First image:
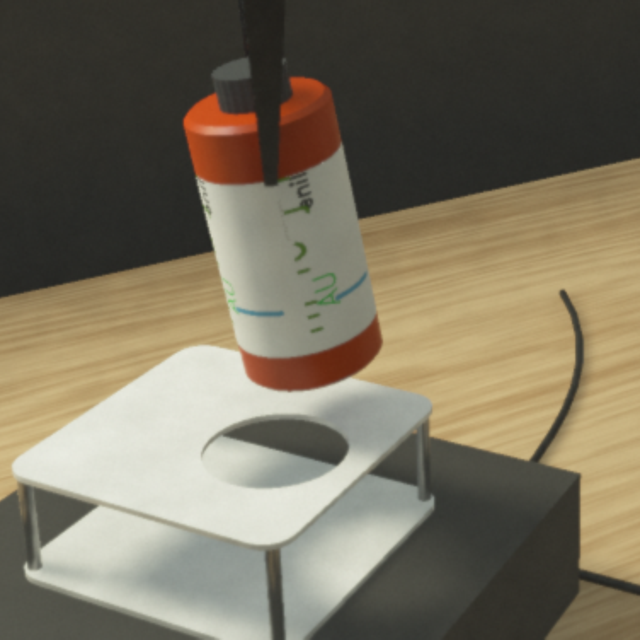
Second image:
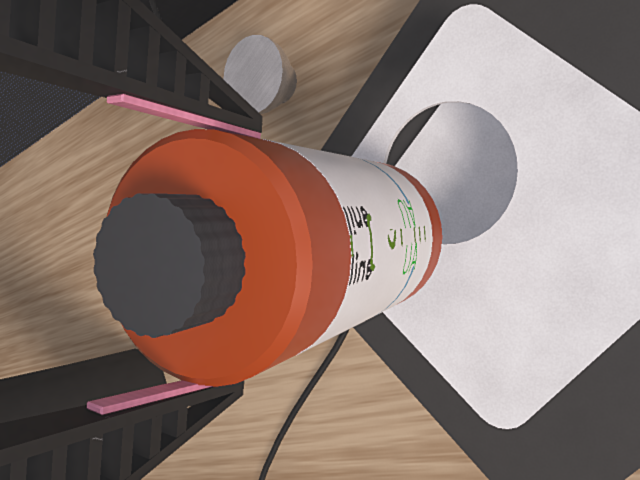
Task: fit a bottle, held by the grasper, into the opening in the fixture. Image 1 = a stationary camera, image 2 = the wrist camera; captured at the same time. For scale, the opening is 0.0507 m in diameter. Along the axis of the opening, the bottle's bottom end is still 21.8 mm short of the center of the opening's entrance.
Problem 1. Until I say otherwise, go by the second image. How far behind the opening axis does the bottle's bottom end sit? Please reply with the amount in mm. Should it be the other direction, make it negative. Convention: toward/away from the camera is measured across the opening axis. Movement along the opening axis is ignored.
17
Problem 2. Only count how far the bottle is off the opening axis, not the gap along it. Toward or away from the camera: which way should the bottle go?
Toward the camera
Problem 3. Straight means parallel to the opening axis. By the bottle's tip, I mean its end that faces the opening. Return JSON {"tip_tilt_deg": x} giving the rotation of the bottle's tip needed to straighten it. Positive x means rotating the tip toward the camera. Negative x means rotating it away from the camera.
{"tip_tilt_deg": 8.8}
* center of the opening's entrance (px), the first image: [275, 449]
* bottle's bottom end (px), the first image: [315, 358]
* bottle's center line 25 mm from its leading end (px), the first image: [300, 295]
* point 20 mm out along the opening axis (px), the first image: [272, 397]
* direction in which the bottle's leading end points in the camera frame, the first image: [0.15, 0.92, 0.36]
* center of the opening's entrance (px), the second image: [445, 173]
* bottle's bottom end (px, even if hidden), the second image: [372, 235]
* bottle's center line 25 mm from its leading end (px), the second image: [343, 239]
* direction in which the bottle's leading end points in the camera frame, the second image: [0.43, -0.05, 0.90]
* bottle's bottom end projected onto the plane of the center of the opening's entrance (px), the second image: [400, 233]
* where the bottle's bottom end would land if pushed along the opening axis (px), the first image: [317, 413]
